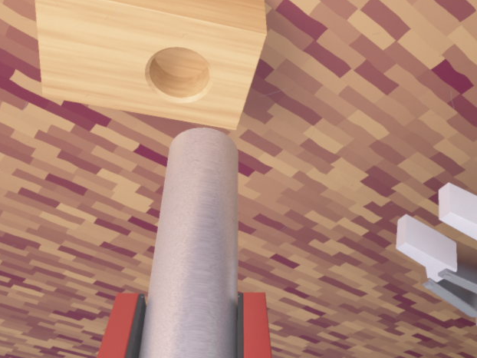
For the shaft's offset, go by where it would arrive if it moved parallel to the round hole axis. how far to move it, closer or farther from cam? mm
farther, 11.3 mm
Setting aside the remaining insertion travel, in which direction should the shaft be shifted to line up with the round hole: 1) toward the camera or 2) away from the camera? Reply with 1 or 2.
2
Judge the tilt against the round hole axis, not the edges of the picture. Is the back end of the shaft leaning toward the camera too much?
Yes
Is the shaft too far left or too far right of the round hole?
right
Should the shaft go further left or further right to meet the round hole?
left
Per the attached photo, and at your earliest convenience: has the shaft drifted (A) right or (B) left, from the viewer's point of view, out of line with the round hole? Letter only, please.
A
